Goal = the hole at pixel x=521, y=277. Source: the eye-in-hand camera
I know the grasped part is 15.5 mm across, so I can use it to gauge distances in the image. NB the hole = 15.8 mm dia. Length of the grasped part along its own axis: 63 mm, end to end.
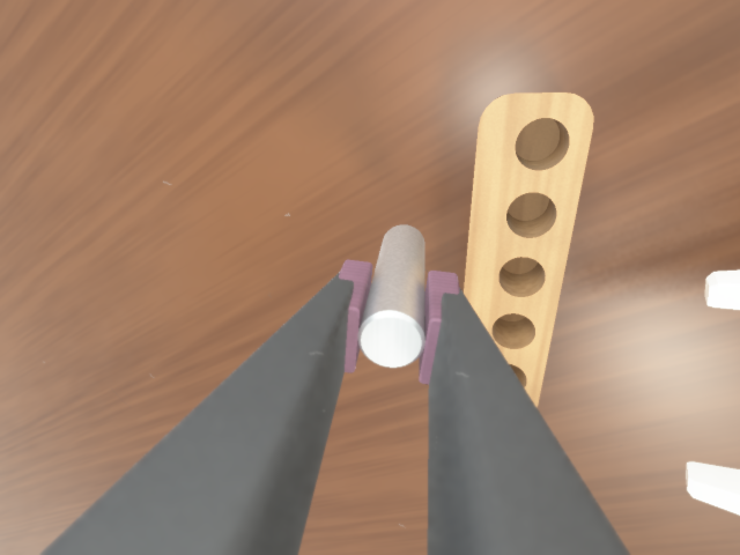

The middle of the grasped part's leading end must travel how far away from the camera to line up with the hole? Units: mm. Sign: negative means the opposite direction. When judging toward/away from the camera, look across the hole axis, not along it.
5.5
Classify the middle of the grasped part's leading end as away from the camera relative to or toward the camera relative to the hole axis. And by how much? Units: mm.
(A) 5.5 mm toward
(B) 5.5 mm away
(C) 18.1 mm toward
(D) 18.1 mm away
A
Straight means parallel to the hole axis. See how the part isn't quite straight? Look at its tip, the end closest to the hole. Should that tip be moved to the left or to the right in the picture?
Right
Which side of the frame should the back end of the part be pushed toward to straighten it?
Left
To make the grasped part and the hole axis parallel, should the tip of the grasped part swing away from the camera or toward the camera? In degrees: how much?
0.5 degrees away
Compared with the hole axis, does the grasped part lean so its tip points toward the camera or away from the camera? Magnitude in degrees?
0.5 degrees toward
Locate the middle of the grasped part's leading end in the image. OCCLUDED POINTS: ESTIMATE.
(403, 244)
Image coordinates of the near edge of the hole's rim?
(527, 257)
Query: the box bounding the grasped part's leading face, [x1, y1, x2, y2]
[385, 226, 422, 261]
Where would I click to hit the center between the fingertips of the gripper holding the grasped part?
(397, 294)
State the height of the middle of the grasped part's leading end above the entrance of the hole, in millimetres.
4.1
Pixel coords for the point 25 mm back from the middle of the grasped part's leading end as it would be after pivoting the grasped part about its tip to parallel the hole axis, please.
(387, 270)
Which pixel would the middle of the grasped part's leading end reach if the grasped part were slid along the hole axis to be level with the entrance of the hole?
(405, 240)
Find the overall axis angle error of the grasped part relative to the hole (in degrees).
9.3
